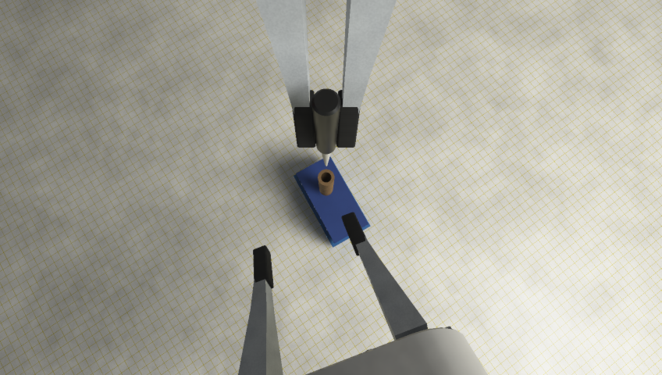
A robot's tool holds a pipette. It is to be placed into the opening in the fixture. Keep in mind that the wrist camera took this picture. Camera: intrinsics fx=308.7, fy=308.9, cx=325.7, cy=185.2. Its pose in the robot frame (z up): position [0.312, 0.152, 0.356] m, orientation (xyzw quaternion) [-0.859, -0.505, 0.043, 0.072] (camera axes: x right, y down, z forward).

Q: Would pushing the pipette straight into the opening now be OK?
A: Yes. It's lined up and straight, so guide it straight in.
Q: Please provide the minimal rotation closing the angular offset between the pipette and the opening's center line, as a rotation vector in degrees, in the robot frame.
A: [0, 0, 0]
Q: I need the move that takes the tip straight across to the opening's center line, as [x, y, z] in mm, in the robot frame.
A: [0.0, 0.0, 0.0]
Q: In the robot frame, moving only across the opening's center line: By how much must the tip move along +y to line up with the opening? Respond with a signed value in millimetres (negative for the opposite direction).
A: 0.0
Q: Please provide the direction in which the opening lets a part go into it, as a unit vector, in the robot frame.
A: [0.00, 0.00, -1.00]
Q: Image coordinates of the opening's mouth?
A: [326, 177]
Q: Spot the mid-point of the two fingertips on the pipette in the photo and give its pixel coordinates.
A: [326, 140]
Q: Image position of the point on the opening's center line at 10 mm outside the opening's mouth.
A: [326, 174]
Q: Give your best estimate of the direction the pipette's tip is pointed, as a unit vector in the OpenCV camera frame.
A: [0.00, 0.17, 0.99]
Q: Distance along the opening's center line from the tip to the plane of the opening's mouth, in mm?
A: Can't tell exactly when looking along the axis: probably 33 to 59 mm. A look from the side would settle it.
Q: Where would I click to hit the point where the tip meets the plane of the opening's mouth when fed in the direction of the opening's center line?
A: [326, 177]
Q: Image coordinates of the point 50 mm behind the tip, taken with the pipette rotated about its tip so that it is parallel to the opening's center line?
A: [326, 142]
